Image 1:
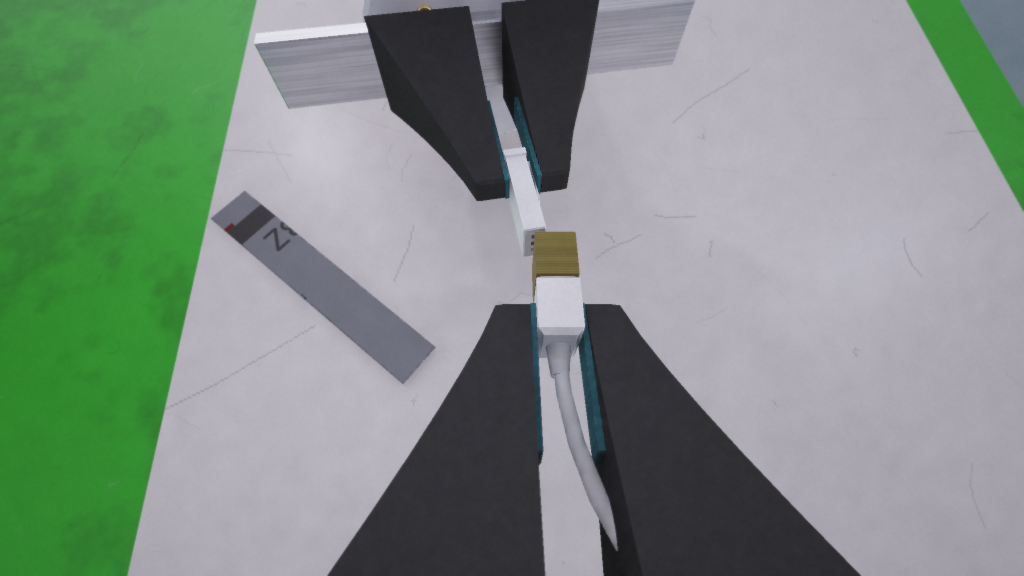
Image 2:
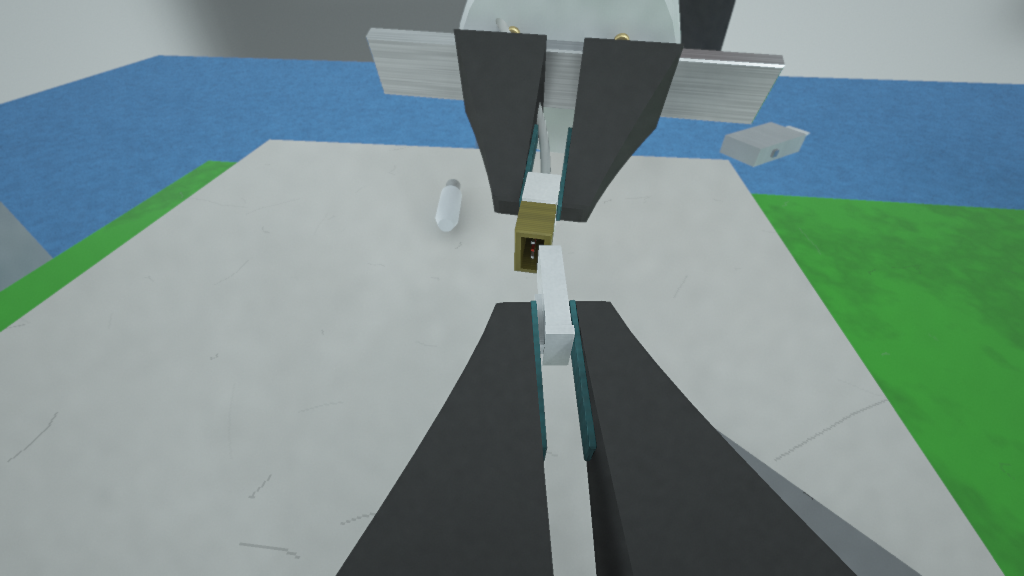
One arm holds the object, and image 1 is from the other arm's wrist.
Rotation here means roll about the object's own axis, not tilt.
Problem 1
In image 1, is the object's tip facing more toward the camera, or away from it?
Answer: Toward
